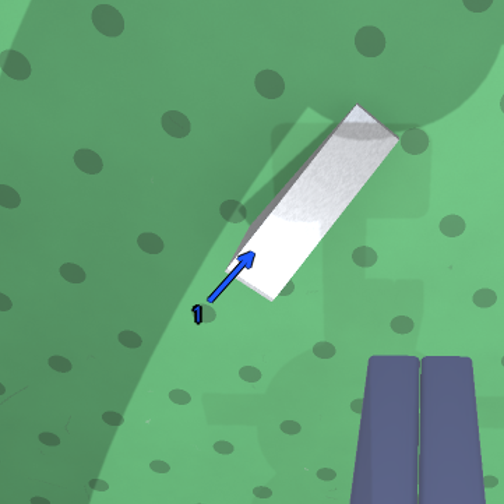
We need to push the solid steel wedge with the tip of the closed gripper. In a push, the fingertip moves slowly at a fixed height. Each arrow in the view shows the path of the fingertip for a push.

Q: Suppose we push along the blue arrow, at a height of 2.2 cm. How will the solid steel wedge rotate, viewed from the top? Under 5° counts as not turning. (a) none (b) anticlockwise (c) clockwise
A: a
